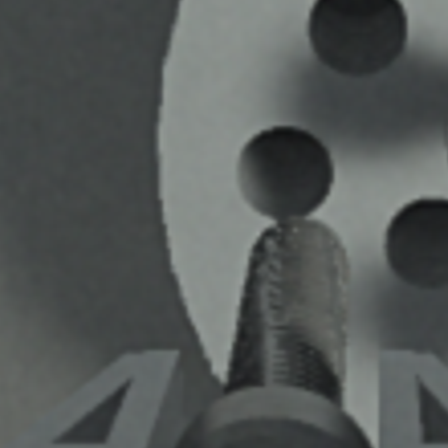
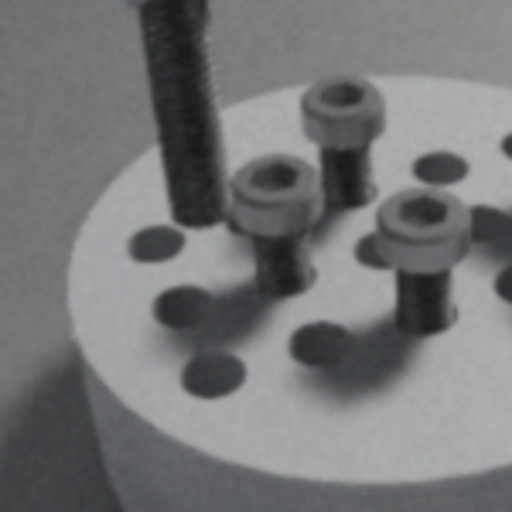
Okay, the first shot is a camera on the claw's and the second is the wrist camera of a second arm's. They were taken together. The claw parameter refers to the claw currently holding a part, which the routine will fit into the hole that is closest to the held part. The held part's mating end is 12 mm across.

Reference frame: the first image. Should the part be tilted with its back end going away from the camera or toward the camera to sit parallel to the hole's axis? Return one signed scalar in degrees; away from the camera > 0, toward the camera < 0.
0.0

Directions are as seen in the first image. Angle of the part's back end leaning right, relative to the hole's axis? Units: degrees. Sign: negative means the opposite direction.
0.0

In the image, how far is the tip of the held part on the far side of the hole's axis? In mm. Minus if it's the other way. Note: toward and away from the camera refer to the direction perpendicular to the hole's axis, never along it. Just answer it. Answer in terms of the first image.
-0.5

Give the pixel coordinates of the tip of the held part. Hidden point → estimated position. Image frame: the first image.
(299, 262)

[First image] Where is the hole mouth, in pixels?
(284, 173)

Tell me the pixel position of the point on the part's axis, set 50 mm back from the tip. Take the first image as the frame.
(280, 431)

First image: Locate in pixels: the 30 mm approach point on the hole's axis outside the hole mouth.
(274, 239)

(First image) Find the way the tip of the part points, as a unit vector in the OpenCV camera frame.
[0.00, -0.26, 0.96]

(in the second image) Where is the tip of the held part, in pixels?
(201, 211)

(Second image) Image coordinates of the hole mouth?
(212, 375)

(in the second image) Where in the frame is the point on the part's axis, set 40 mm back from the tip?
(175, 22)

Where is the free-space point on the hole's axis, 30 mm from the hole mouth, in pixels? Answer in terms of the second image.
(194, 258)

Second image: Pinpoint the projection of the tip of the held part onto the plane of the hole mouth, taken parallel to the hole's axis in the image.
(224, 366)

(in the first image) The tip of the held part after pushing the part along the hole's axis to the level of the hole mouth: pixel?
(308, 173)

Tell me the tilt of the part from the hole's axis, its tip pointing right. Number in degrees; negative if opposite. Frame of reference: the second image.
0.0

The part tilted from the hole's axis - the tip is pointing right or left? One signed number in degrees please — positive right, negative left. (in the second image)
0.0
